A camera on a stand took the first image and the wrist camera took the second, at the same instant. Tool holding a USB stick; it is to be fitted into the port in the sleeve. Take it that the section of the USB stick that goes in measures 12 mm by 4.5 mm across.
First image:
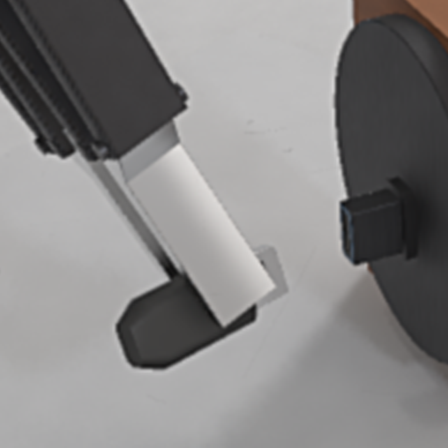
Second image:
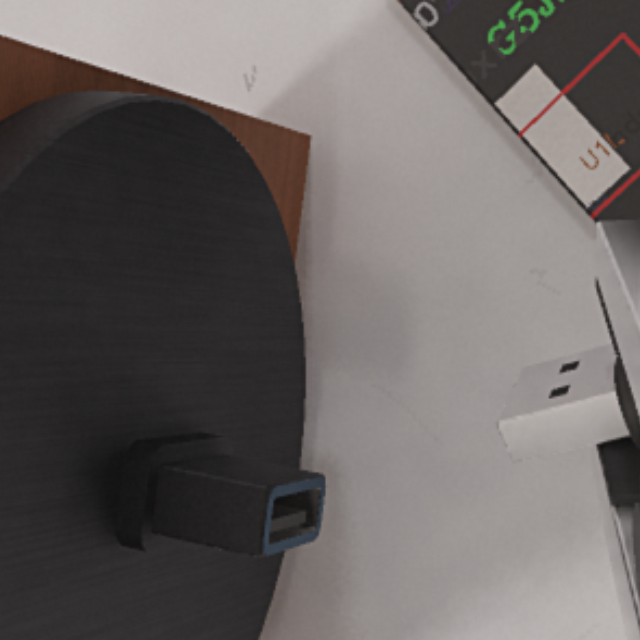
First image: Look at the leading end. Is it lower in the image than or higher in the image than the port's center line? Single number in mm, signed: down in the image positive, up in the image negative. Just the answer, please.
3.3
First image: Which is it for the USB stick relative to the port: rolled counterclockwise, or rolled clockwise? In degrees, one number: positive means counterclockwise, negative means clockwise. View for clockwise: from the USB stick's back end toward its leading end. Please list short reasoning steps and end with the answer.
Across its leading end, its midline runs from [267, 244] to [284, 292]
Matched to the port, that would run from [275, 245] to [276, 290]
So it's rolled about 25° counterclockwise
=> 25
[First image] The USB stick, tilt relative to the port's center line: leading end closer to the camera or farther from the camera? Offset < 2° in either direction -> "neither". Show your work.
If it were straight, the USB stick would be seen about 74° from end-on
It's seen about 53° from end-on
Its back end leans 74 - 53 = 21° closer to the camera, so its leading end points farther from the camera
=> farther
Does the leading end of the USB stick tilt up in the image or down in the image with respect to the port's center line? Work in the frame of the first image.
up
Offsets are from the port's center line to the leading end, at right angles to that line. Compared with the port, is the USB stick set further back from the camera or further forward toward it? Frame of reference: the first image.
Further forward
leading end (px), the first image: [276, 268]
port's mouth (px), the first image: [346, 234]
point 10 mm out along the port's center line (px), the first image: [308, 244]
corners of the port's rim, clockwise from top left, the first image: [341, 207], [349, 216], [351, 260], [343, 250]
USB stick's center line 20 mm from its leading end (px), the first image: [213, 300]
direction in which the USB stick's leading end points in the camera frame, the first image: [0.70, -0.40, 0.59]
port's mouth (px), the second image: [295, 514]
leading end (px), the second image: [516, 414]
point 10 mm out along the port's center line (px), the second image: [382, 532]
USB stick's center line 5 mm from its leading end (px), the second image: [566, 401]
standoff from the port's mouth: 24.1 mm
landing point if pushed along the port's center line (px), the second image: [289, 376]
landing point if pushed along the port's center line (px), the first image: [370, 241]
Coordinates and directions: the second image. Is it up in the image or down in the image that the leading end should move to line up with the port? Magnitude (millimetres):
14.0 mm down
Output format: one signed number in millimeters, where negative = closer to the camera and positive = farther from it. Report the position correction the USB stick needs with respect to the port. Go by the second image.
8.2
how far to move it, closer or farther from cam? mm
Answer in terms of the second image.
farther, 8.2 mm
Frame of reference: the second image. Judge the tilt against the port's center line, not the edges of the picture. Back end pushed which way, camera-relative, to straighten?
Away from the camera.
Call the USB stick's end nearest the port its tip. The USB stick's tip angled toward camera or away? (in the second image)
away
